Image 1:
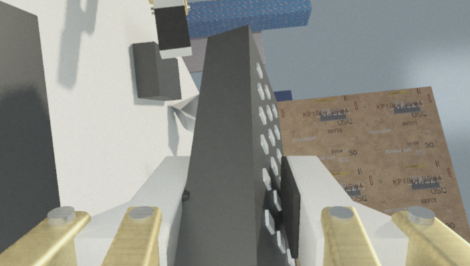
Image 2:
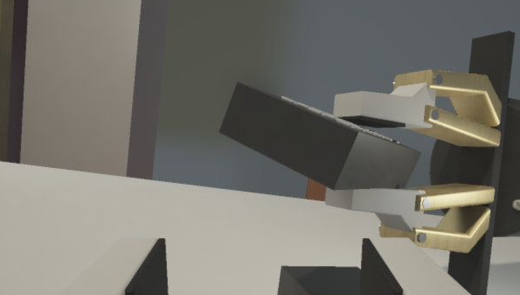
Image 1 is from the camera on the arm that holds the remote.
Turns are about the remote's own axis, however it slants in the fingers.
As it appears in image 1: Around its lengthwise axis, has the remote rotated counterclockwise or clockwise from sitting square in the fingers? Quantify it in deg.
Counterclockwise, 19°

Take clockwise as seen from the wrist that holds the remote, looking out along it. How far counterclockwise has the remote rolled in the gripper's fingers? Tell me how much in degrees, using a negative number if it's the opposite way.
19

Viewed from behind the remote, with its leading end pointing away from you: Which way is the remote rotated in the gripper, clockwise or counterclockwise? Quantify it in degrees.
Counterclockwise, 19°

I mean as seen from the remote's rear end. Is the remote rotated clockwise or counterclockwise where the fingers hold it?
Counterclockwise
